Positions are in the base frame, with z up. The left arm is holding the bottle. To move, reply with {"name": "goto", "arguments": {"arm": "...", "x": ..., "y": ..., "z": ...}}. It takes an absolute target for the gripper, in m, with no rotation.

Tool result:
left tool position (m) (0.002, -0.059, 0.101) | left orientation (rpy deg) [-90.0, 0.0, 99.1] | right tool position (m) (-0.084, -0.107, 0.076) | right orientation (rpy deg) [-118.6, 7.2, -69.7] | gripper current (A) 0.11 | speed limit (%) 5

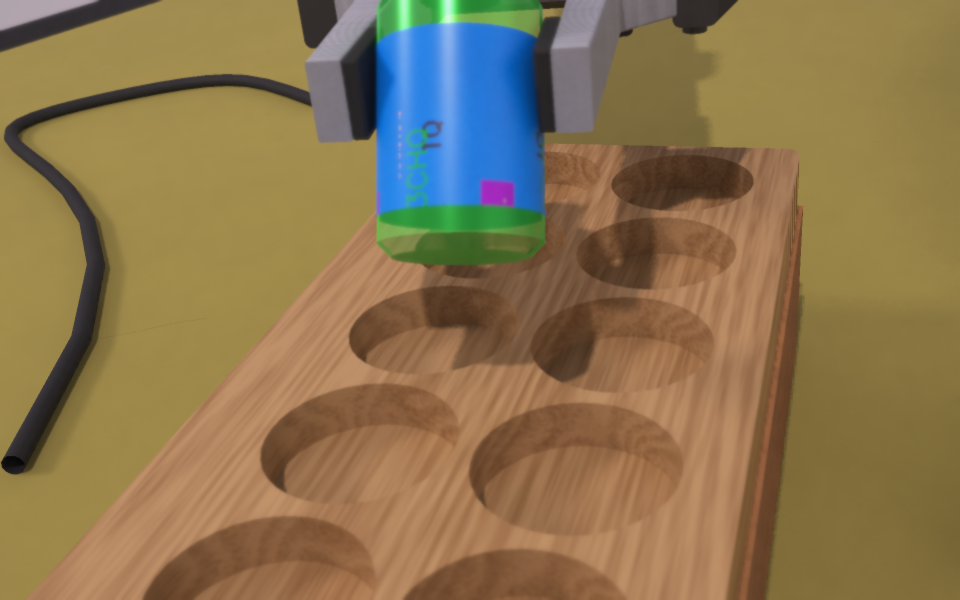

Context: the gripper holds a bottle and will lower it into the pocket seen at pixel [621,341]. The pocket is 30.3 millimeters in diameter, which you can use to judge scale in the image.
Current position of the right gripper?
(-0.084, -0.107, 0.076)

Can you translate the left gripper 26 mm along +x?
{"name": "goto", "arguments": {"arm": "left", "x": 0.028, "y": -0.059, "z": 0.101}}

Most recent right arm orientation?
[-118.6, 7.2, -69.7]

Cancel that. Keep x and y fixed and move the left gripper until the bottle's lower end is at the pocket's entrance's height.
{"name": "goto", "arguments": {"arm": "left", "x": 0.002, "y": -0.059, "z": 0.075}}
